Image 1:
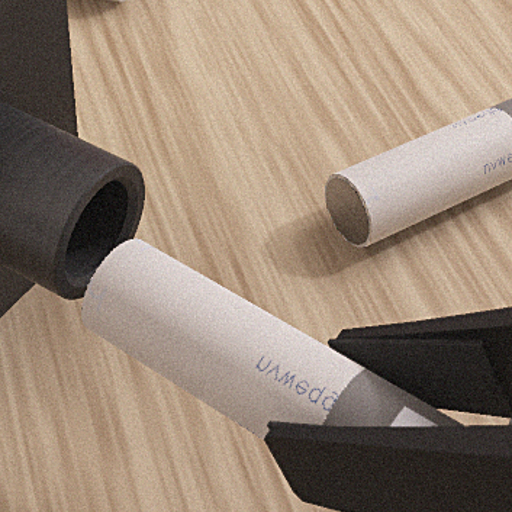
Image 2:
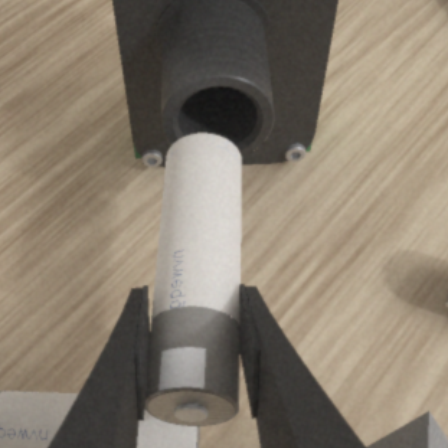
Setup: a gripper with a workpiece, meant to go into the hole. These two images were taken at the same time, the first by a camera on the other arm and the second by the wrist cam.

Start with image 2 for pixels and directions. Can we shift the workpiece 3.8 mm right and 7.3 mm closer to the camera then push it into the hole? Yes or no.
No. Tilt the workpiece's back end 4 deg right, pivoting on its leading end. Then make that move, and slide it straight in.
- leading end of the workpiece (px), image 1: [114, 283]
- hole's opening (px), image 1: [102, 232]
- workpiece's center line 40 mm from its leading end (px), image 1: [301, 396]
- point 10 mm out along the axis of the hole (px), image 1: [148, 255]
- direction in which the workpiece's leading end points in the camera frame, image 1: [-0.81, -0.41, 0.42]
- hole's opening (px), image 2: [217, 123]
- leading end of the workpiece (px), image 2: [203, 160]
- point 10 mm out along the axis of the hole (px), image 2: [219, 153]
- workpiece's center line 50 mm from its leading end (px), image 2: [194, 340]
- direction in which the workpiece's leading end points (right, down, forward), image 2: [0.05, -0.85, 0.52]
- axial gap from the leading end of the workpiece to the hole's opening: 4.8 mm
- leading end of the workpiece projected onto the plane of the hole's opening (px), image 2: [203, 146]
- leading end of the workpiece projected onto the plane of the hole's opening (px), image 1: [92, 272]

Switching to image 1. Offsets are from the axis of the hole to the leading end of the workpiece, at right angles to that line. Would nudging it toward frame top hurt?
No

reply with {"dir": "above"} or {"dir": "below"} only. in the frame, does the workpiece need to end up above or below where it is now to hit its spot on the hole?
{"dir": "above"}

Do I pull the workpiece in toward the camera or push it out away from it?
Pull it in toward the camera, 4.0 mm.

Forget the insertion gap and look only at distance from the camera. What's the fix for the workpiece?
Move it toward the camera.
